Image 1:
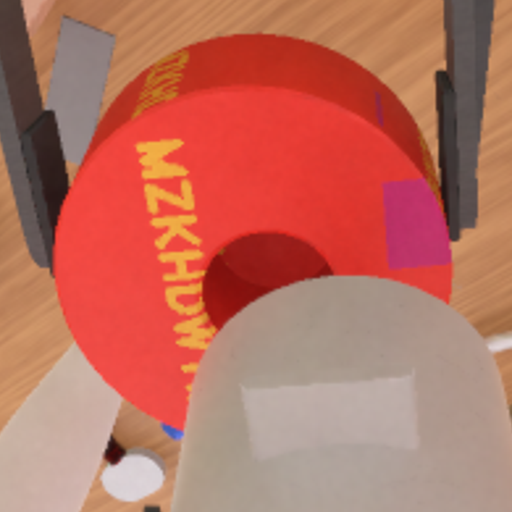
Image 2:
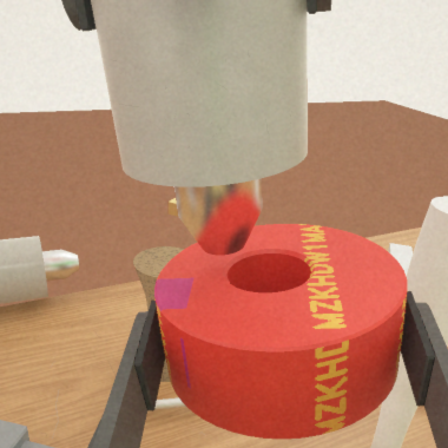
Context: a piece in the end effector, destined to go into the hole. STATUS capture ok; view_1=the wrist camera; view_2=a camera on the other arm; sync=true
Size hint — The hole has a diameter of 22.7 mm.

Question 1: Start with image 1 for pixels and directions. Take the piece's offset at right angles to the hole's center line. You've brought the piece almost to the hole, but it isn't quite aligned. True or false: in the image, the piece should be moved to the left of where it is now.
True

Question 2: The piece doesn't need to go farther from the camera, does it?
No, it doesn't.

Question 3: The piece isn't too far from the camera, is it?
Yes, it is.
